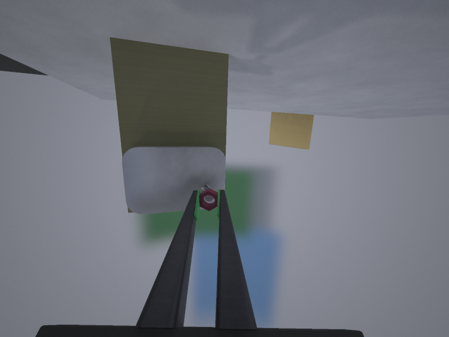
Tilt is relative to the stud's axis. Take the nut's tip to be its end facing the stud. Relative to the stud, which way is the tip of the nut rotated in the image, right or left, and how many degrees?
Right, 14.3 degrees

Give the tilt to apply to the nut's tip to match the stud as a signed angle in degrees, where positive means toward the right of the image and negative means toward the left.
-14.3°

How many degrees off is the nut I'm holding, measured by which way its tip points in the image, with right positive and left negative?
14.3°
